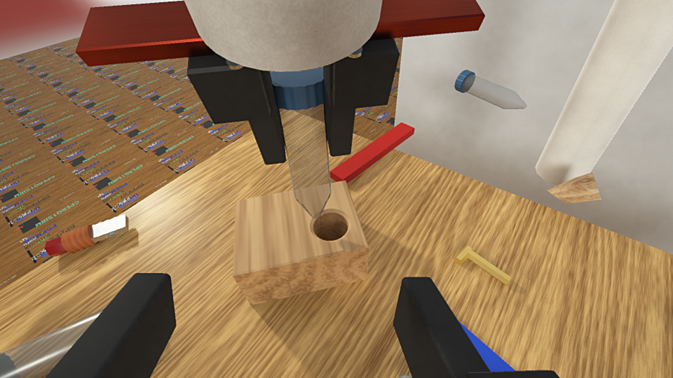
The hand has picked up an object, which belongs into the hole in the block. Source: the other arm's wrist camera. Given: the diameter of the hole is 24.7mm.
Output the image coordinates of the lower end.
(315, 215)
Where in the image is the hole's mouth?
(330, 224)
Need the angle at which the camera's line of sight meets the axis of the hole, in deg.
38.0 degrees
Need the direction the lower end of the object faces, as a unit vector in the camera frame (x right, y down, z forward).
[0.05, 0.75, 0.66]
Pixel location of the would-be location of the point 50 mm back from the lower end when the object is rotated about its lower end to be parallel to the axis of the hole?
(306, 156)
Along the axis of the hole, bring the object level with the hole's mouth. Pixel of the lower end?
(317, 226)
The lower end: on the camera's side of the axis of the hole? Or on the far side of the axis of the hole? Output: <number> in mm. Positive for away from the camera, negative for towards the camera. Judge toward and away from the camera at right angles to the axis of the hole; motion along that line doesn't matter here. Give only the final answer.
-0.3
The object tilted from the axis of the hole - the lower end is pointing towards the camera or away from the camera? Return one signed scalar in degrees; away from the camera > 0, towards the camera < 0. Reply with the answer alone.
-4.1
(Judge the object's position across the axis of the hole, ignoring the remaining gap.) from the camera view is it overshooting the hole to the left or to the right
to the left
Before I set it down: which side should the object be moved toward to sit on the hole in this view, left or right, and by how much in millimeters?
Right, 8.9 millimeters
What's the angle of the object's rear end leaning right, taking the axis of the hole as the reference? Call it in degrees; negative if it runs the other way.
1.0
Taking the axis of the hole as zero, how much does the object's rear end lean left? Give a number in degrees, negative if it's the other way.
-1.0
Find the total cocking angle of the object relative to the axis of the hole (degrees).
4.2 degrees
